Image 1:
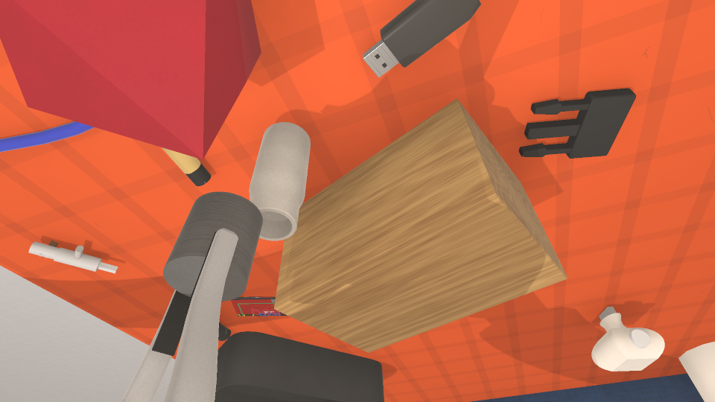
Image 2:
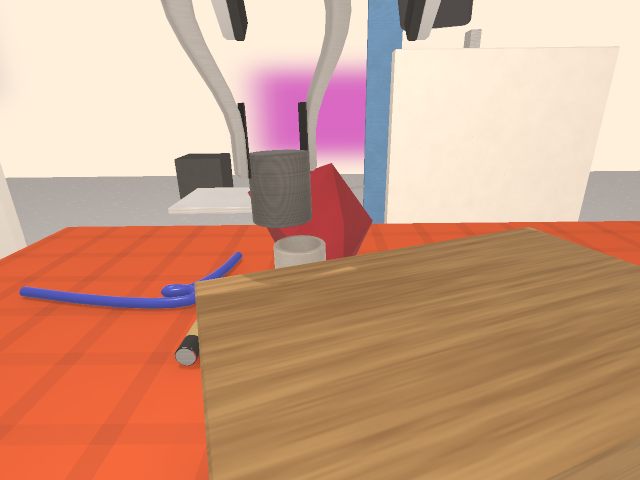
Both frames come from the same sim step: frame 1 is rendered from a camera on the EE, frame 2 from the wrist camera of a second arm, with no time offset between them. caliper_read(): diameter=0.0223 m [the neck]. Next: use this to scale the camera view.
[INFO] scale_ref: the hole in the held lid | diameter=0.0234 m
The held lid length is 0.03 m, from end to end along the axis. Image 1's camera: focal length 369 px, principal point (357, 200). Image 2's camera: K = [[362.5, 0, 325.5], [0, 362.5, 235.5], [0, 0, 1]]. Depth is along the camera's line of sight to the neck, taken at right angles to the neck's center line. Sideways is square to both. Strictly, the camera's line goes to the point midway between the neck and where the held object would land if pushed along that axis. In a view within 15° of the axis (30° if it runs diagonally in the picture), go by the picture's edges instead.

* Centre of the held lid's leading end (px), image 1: (228, 216)
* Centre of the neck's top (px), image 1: (271, 225)
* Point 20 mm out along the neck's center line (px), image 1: (263, 263)
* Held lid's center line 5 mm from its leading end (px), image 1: (225, 225)
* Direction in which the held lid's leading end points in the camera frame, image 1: [0.01, -0.70, 0.72]
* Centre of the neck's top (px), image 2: (299, 243)
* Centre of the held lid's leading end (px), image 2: (282, 219)
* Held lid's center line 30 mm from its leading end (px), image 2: (278, 153)
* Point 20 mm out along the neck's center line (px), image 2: (297, 198)
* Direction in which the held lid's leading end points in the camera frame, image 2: [0.03, 0.95, 0.32]
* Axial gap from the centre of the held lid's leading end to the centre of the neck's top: 6 mm
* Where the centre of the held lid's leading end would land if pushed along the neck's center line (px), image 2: (283, 230)
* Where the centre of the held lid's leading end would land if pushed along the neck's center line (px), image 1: (231, 205)
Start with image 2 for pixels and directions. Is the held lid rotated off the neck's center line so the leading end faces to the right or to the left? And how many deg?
Right, 1 deg
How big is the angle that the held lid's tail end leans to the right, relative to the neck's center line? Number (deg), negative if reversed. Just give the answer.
-1
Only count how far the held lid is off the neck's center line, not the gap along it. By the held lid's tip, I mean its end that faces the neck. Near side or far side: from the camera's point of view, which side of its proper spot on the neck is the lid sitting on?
Far side
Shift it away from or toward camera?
Toward
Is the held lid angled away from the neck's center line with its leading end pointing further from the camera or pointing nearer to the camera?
Nearer
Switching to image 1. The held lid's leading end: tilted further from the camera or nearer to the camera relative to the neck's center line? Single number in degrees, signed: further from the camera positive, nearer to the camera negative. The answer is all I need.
1
